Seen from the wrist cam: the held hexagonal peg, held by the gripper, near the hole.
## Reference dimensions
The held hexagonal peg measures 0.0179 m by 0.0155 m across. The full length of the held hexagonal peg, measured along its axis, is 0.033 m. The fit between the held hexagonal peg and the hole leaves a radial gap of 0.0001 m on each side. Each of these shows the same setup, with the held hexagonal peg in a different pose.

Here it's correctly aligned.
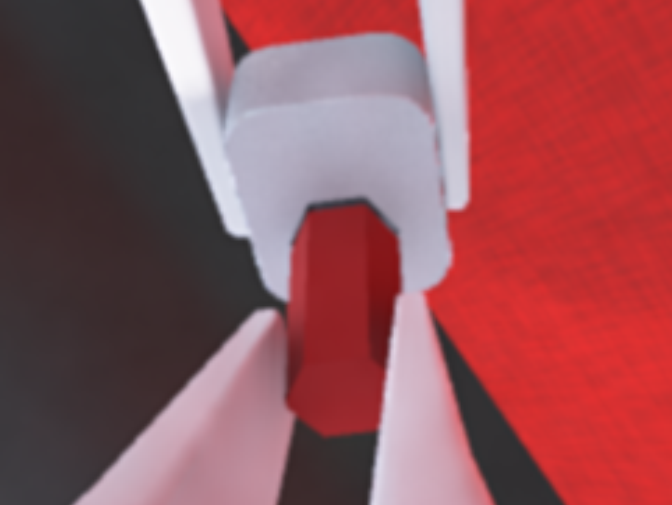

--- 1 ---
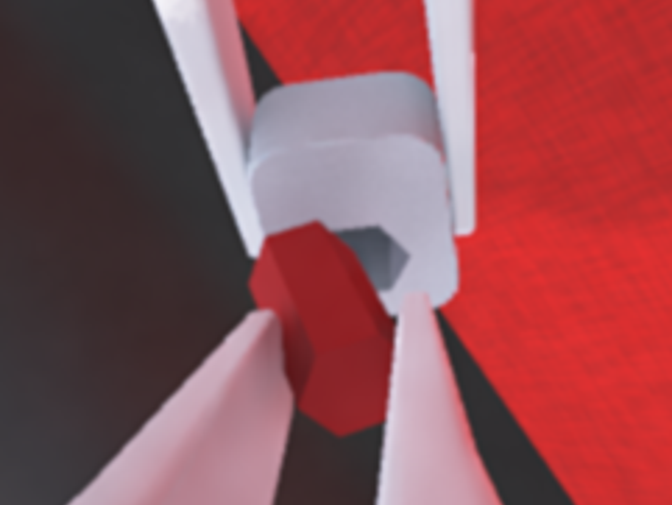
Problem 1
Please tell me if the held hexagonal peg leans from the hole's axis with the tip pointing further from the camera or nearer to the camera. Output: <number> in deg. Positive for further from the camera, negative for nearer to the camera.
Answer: +12

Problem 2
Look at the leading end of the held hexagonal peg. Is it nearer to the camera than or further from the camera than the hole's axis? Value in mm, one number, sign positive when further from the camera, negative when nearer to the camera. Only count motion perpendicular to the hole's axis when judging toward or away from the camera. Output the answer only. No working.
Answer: -6
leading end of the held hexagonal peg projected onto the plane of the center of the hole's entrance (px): (302,233)

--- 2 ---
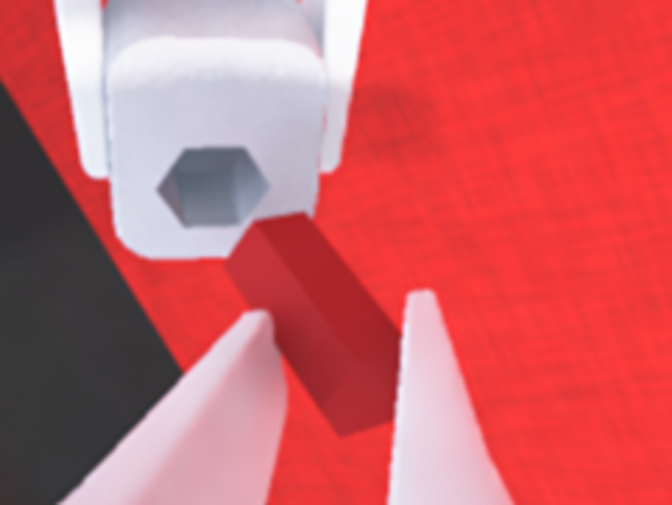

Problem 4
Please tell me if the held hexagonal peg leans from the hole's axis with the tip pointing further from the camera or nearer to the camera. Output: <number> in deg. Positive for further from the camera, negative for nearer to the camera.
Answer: -3

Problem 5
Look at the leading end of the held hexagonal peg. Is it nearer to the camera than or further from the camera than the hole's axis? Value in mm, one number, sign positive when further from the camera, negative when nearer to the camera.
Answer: +8
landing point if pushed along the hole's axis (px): (264,216)

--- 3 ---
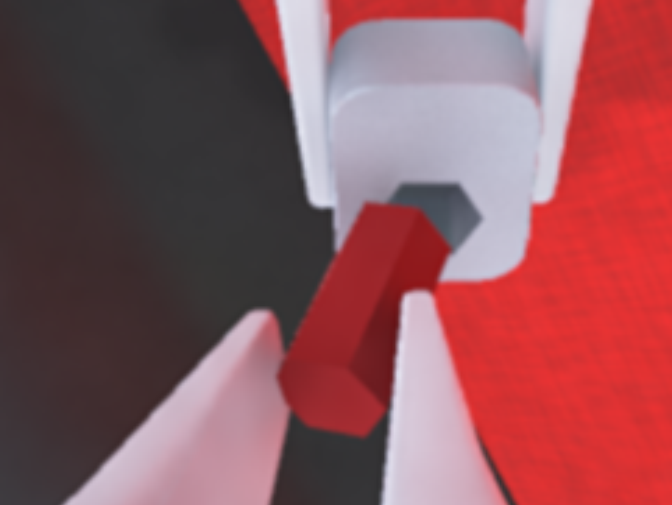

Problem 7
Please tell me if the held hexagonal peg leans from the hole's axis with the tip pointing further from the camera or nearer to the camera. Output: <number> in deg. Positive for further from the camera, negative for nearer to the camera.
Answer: -1

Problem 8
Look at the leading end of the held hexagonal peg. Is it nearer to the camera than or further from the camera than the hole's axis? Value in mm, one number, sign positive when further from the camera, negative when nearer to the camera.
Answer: 0
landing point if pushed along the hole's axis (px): (397,222)

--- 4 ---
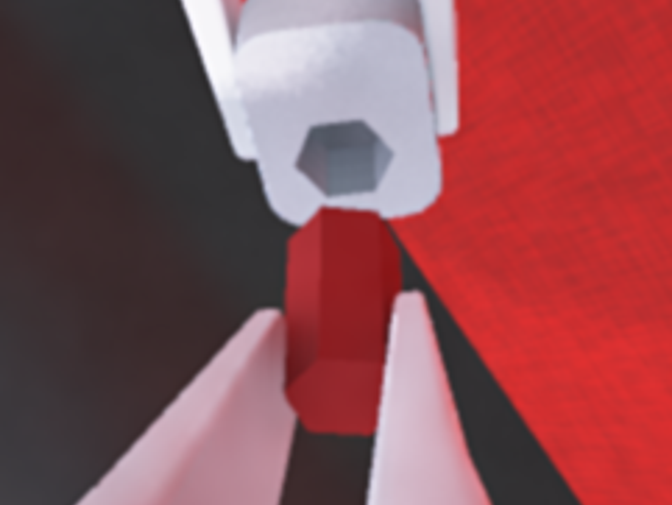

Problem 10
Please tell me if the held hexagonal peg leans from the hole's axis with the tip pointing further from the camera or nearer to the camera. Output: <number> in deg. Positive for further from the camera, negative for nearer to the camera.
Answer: 0

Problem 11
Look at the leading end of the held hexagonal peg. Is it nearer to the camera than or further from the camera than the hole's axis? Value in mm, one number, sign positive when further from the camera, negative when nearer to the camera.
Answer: 0
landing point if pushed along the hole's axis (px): (344,159)

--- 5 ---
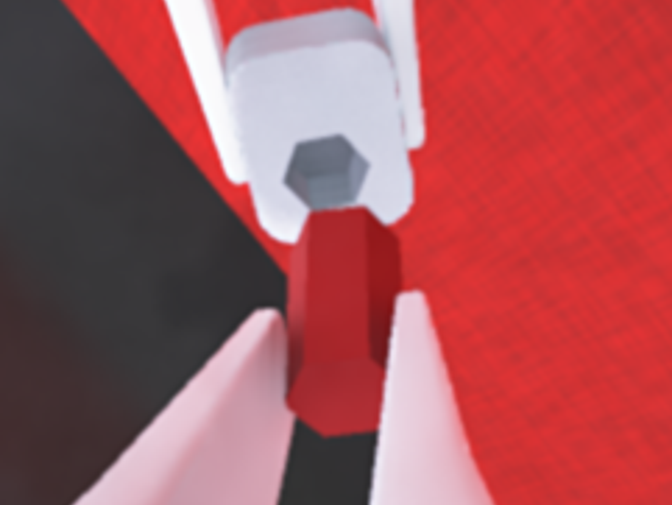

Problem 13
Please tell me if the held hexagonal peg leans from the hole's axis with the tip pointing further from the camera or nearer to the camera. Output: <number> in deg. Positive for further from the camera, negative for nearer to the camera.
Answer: -9

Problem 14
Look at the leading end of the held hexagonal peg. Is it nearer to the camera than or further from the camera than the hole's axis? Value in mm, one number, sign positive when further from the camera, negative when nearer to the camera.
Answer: -8
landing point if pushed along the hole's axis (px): (321,135)

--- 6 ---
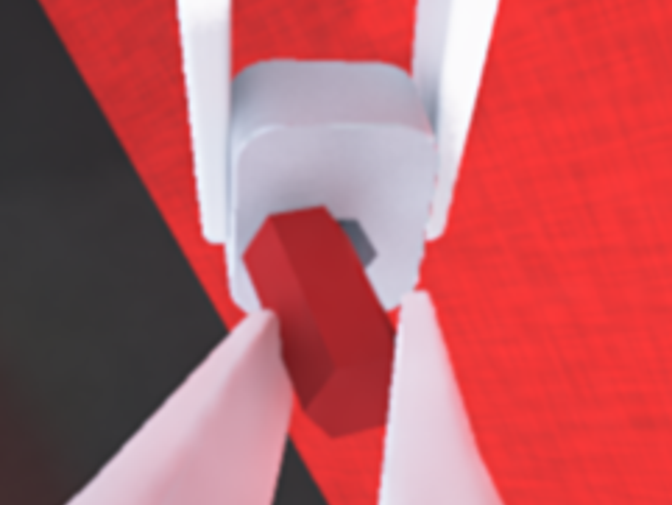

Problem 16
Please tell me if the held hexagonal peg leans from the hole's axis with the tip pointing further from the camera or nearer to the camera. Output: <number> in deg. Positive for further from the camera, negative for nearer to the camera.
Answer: -3

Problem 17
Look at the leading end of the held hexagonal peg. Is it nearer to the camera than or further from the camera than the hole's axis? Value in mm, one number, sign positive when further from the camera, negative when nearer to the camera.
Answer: -5
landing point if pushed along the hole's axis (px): (293,237)

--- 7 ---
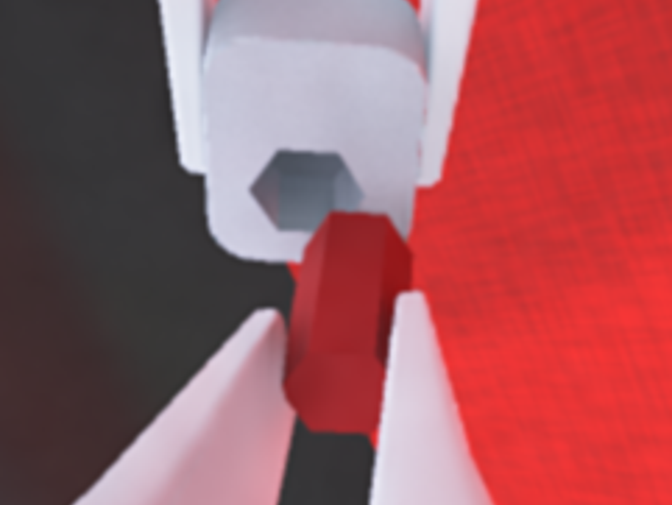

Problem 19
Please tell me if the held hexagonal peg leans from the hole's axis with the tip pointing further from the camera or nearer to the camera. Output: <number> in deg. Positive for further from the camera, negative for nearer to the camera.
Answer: +3

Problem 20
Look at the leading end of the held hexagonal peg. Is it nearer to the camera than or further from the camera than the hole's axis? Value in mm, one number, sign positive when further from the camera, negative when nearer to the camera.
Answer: +11
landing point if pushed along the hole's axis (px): (358,247)
